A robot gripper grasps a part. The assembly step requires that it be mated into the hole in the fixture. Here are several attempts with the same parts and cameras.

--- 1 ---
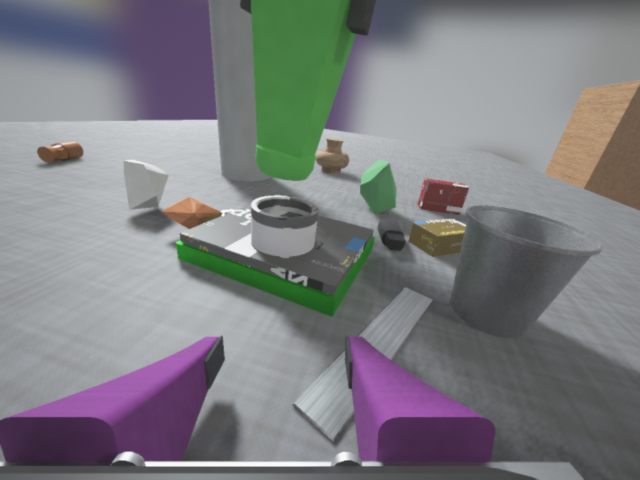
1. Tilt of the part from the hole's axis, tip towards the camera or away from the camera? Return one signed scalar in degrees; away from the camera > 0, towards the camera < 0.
+3
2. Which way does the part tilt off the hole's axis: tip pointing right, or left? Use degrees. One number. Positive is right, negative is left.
-5
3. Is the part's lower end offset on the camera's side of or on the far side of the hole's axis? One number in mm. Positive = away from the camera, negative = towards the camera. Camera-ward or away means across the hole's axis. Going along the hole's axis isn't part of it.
0
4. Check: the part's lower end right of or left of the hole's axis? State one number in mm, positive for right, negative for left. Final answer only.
-2
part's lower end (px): (283, 172)
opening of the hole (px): (285, 205)
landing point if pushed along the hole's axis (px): (281, 205)
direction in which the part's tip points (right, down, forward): [-0.20, 0.87, 0.46]

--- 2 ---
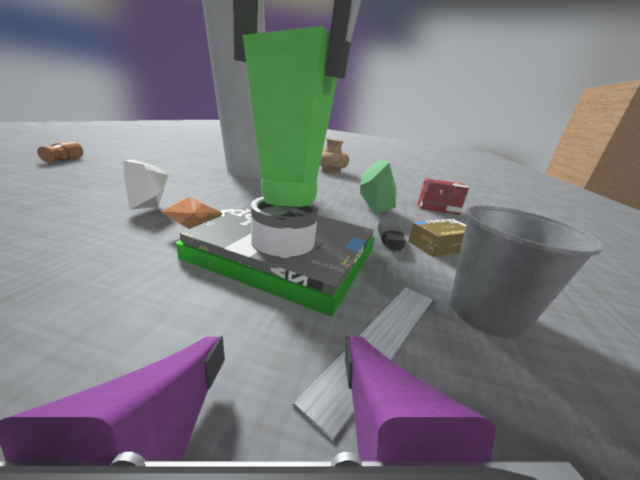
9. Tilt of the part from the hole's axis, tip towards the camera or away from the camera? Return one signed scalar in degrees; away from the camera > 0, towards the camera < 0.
-10
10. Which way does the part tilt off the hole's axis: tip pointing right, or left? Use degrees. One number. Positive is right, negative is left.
+2
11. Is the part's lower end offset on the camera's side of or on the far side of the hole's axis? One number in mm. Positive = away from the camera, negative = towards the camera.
-1
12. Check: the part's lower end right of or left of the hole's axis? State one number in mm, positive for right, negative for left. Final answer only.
+2
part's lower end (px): (288, 202)
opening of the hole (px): (285, 205)
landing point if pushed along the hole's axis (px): (288, 206)
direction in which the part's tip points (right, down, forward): [-0.07, 0.96, 0.27]

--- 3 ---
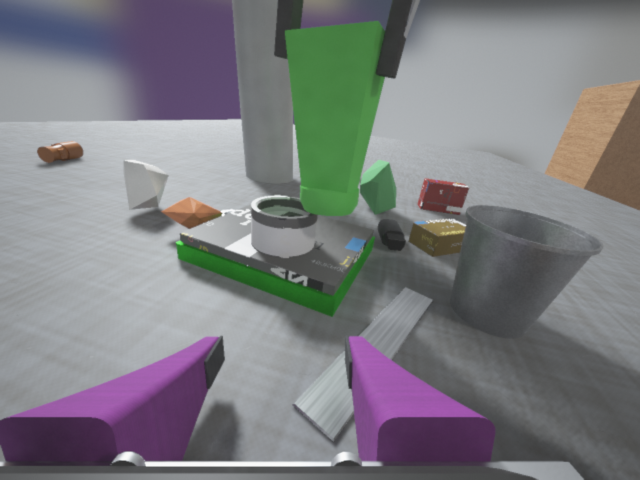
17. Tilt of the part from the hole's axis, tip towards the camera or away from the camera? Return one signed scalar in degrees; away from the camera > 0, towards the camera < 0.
-5
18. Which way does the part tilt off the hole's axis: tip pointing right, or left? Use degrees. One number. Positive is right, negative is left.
+3
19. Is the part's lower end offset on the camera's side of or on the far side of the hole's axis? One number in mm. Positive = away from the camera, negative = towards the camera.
-10
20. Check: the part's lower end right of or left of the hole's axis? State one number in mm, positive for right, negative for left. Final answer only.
+24
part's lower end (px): (328, 209)
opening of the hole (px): (285, 205)
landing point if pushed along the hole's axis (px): (327, 216)
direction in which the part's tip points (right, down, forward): [-0.06, 0.93, 0.35]

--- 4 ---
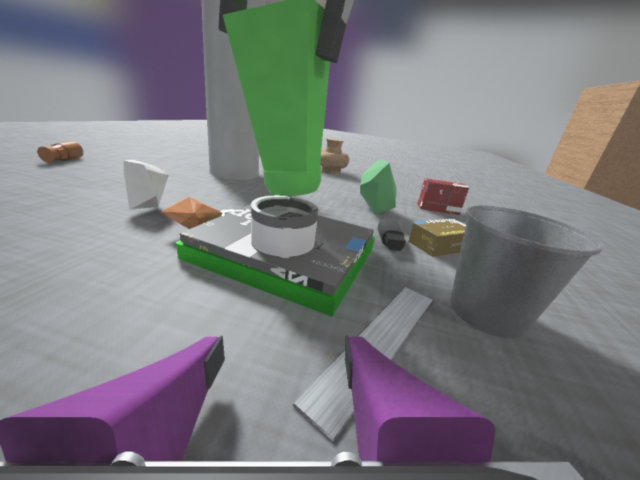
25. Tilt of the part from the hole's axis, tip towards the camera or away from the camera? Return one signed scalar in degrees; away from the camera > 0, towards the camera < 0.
-3
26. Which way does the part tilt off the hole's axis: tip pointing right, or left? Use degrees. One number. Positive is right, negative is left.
+9
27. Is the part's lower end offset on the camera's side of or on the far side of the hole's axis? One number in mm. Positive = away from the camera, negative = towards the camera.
-1
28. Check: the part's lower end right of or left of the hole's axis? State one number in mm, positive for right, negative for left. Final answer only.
+4
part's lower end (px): (293, 190)
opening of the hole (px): (285, 205)
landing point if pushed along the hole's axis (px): (292, 207)
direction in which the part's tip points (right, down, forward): [0.04, 0.92, 0.39]

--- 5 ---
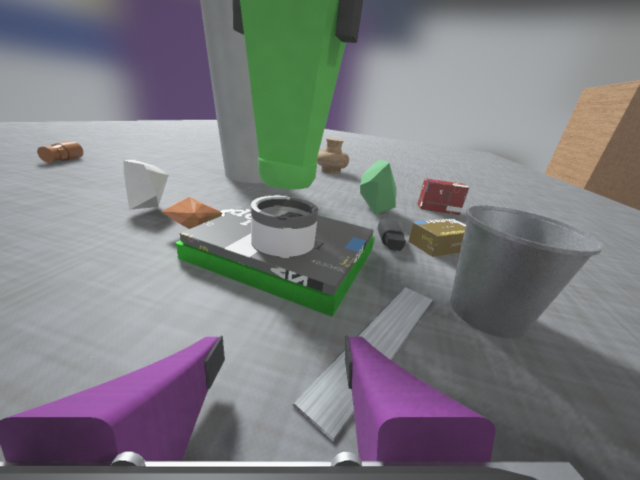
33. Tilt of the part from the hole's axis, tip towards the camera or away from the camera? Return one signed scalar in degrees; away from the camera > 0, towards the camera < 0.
0
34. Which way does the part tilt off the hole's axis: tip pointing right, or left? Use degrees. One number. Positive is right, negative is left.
0
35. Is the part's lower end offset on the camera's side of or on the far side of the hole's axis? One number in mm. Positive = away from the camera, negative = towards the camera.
0
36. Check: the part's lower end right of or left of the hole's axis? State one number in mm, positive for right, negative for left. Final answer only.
0
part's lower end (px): (286, 182)
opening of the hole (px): (285, 205)
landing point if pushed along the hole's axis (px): (285, 205)
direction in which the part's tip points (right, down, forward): [-0.11, 0.90, 0.43]

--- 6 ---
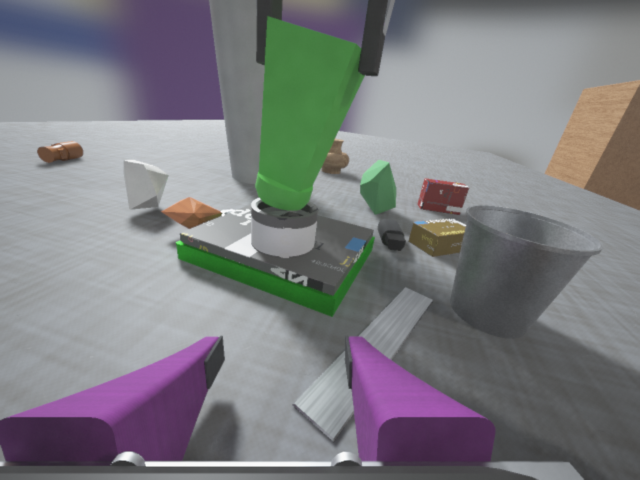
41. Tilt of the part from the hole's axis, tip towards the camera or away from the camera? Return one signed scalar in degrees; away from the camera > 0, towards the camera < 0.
+4
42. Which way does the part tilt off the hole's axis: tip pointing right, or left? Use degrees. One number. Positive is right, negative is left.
-11
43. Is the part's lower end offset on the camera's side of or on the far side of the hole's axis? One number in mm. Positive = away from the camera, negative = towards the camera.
+1
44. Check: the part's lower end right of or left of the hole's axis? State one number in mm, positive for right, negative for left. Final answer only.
-3
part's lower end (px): (281, 199)
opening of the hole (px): (285, 205)
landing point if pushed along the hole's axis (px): (280, 204)
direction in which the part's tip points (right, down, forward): [-0.30, 0.84, 0.46]

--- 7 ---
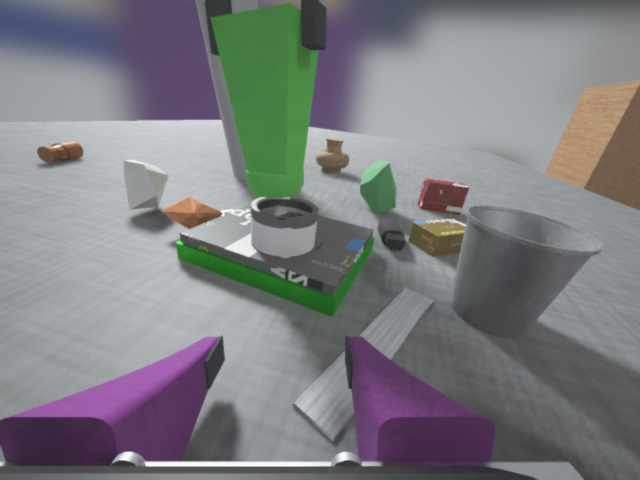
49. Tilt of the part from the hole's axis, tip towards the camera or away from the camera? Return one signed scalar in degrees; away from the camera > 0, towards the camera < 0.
-3
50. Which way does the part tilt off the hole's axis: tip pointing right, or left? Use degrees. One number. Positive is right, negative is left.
+6
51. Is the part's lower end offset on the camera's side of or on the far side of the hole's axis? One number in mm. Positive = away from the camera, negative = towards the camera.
+1
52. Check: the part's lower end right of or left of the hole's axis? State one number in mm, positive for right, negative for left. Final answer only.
-6
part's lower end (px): (276, 192)
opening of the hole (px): (285, 205)
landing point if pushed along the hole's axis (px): (275, 204)
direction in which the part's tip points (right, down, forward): [-0.01, 0.92, 0.40]

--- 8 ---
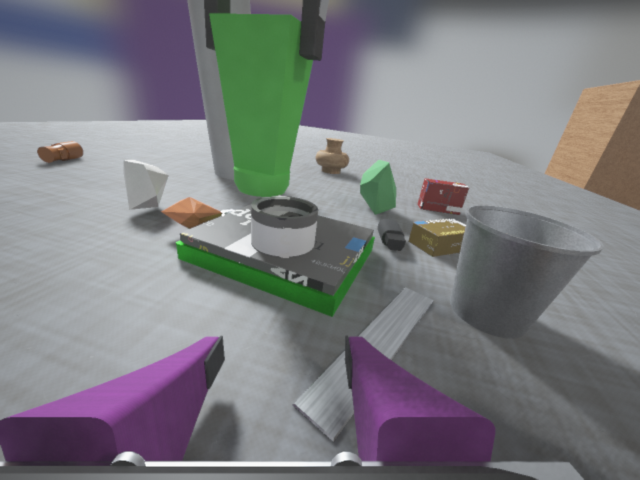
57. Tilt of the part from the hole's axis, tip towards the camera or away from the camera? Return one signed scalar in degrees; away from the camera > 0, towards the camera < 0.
0
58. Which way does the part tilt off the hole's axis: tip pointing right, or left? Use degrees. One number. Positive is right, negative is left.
0
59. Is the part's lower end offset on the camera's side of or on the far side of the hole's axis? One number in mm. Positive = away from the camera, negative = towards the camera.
+8
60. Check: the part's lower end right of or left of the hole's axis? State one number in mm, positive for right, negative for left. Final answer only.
-14
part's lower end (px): (262, 189)
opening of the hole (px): (285, 205)
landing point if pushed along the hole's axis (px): (261, 199)
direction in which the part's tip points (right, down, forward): [-0.11, 0.90, 0.43]
